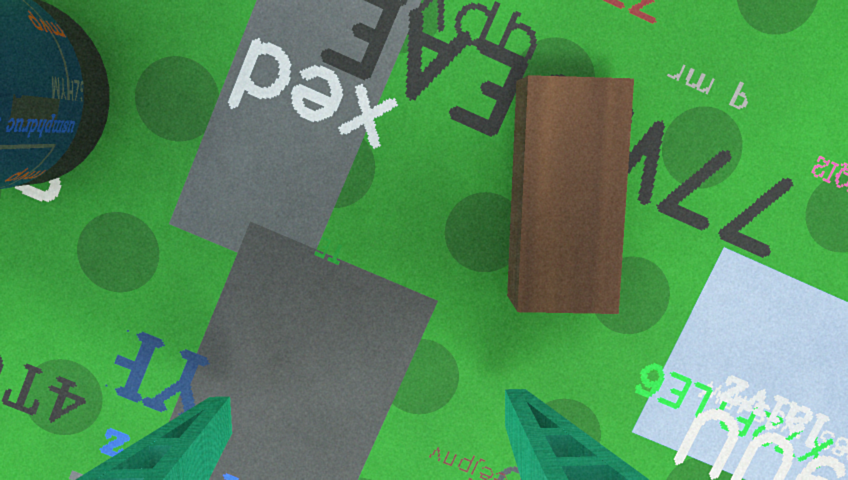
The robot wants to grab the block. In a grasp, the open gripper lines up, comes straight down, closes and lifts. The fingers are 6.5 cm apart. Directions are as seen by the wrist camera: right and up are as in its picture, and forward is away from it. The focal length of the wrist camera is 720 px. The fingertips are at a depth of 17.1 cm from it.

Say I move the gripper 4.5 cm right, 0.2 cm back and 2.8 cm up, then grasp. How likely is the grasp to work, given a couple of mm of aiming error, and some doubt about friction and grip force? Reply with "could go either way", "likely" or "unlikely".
unlikely

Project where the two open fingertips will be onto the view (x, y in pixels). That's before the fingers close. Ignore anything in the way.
(419, 298) and (695, 292)

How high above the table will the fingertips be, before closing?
2.2 cm

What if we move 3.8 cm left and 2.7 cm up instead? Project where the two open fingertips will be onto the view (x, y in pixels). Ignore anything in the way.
(70, 302) and (345, 296)

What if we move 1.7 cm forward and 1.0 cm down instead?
(248, 435) and (497, 429)
